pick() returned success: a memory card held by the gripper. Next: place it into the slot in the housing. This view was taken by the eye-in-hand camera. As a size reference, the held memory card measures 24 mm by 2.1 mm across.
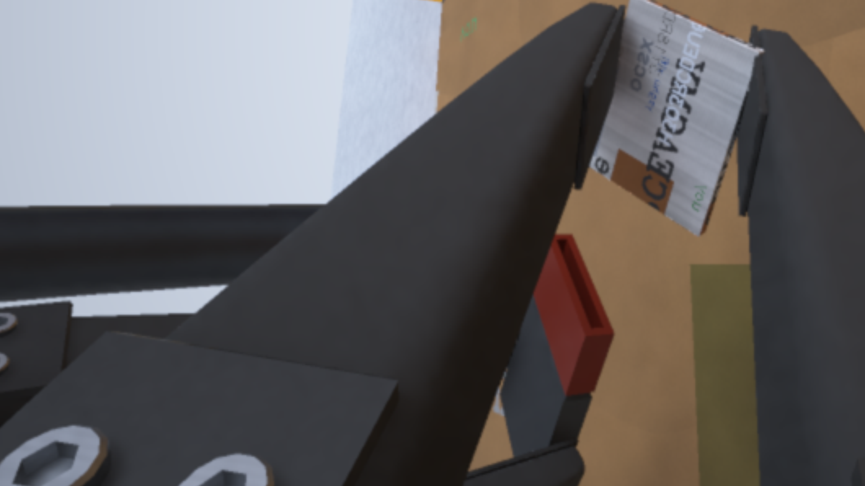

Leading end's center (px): (643, 198)
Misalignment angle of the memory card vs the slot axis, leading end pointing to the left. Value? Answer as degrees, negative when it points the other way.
-2
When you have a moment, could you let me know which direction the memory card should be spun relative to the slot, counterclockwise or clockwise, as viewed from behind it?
Clockwise
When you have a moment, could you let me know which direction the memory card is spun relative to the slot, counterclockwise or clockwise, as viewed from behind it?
Counterclockwise
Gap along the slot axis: 27.7 mm
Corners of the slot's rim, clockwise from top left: (556, 239), (567, 239), (603, 327), (591, 328)
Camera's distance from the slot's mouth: 14.1 cm
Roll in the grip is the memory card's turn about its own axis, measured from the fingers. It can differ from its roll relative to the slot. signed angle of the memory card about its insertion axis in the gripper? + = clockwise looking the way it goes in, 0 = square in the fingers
+31°
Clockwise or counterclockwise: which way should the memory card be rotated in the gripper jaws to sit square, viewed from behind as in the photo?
Counterclockwise
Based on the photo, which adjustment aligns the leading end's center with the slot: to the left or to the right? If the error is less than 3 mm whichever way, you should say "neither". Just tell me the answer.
Left
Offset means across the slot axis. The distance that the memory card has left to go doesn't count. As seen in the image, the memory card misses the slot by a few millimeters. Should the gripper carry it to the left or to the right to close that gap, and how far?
To the left, 6.5 mm
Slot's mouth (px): (578, 280)
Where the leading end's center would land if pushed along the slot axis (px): (599, 327)
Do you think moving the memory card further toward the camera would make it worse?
Yes
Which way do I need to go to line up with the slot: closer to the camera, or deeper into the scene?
Deeper into the scene.
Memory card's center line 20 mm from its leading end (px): (674, 90)
